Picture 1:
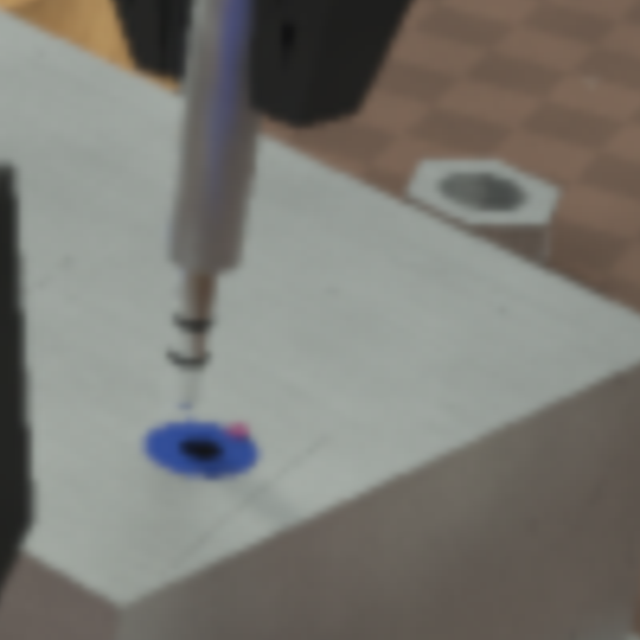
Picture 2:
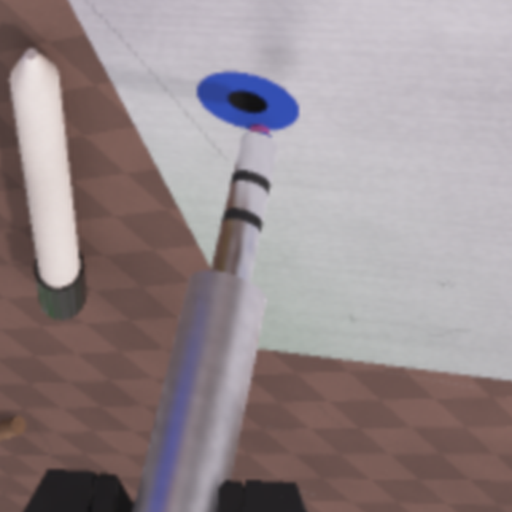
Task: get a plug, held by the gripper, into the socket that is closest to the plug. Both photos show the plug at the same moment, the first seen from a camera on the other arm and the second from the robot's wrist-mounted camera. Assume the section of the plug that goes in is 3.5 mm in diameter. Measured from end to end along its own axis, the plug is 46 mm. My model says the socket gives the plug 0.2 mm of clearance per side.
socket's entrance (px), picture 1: [201, 449]
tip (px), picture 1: [182, 401]
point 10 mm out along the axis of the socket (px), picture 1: [214, 345]
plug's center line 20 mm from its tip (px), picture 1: [211, 190]
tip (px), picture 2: [260, 137]
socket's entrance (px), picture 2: [247, 101]
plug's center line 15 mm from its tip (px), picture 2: [224, 302]
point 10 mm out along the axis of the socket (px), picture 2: [226, 203]
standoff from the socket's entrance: 3.9 mm
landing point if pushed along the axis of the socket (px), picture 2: [268, 99]
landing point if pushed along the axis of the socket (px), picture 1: [177, 441]
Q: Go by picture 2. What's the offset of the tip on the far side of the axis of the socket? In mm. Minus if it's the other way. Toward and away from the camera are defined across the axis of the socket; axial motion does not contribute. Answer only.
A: -1.3
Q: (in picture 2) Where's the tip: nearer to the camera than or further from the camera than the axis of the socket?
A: nearer
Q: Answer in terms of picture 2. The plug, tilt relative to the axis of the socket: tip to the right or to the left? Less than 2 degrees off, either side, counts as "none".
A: none
